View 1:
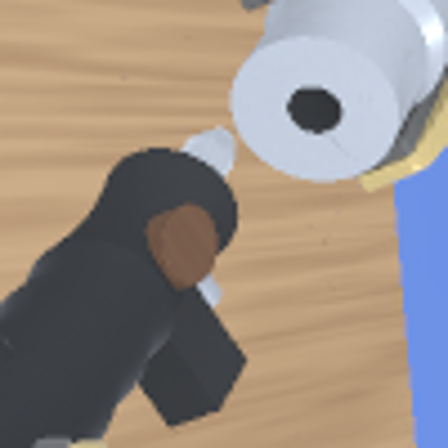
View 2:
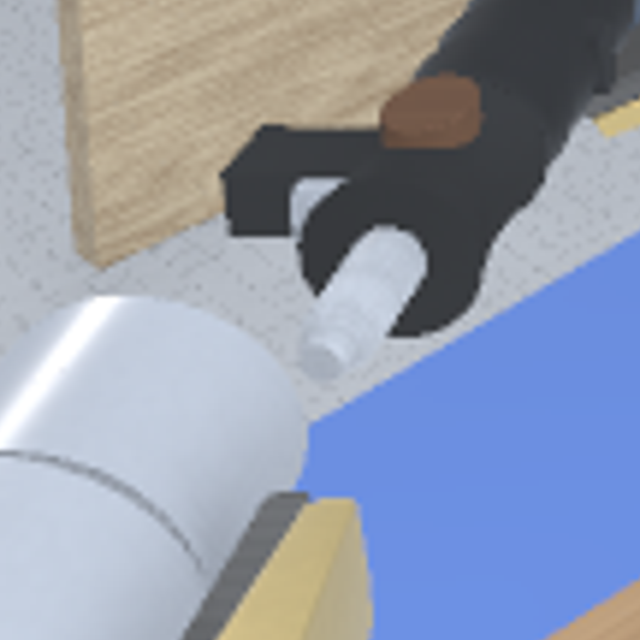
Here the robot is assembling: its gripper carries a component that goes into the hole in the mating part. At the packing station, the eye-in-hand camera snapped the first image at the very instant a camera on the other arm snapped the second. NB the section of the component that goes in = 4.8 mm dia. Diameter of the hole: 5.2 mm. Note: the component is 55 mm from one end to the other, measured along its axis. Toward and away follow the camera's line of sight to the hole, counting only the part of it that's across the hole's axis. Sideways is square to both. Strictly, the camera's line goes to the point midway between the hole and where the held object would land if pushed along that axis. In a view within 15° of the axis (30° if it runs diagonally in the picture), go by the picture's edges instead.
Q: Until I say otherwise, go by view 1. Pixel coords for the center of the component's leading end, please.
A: (220, 139)
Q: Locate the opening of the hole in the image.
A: (314, 110)
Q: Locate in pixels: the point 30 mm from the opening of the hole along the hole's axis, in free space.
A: (172, 350)
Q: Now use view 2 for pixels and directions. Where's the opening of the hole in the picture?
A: (152, 421)
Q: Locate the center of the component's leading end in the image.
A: (319, 364)
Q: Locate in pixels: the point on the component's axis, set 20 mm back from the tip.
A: (463, 150)
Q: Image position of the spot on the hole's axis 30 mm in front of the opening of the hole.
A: (394, 75)
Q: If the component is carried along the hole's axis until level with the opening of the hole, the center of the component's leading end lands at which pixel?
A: (249, 479)
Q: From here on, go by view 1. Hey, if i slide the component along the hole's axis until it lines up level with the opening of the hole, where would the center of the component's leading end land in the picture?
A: (256, 86)
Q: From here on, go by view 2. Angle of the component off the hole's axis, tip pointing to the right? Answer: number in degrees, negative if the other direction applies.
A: -2
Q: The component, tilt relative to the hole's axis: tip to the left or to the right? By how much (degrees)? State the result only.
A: 2° left
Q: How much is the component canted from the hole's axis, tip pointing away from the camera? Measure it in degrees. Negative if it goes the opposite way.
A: -1
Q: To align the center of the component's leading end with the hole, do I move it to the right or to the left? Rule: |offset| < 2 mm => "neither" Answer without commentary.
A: left
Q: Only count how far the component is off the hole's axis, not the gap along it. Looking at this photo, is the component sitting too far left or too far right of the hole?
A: It's sitting too far right.
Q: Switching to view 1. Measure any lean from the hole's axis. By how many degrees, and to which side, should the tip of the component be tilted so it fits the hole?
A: 2° to the left
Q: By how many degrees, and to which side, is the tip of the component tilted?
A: 2° to the right
